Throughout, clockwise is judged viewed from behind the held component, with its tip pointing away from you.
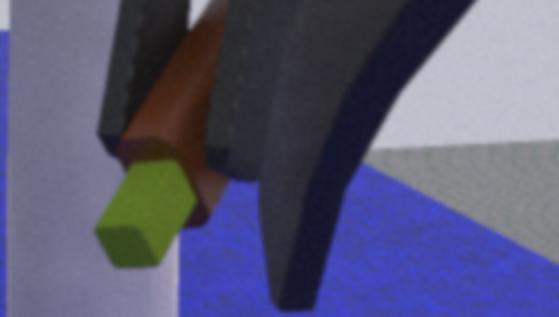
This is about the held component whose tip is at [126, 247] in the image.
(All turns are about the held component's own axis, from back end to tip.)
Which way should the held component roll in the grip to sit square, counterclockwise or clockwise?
counterclockwise
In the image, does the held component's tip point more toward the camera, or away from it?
toward
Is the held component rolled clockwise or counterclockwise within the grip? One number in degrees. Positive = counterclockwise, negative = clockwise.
-14
